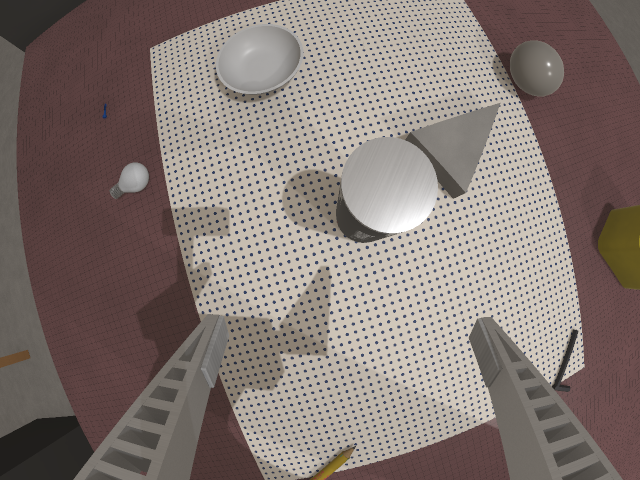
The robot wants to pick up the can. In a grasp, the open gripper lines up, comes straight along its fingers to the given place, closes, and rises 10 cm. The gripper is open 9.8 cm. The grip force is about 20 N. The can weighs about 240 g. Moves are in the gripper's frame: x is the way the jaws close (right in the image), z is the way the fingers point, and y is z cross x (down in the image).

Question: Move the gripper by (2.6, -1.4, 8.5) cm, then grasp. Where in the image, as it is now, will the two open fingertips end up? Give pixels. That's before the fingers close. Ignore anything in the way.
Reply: (307, 199) and (469, 204)

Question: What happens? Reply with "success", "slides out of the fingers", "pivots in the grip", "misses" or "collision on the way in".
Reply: success

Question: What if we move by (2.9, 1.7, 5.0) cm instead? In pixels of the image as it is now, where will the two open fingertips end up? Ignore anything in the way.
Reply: (308, 280) and (480, 281)

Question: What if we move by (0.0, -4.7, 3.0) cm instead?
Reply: (228, 180) and (476, 187)

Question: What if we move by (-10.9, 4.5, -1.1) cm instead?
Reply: (70, 369) and (218, 403)

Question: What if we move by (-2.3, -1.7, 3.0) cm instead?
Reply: (190, 245) and (412, 250)
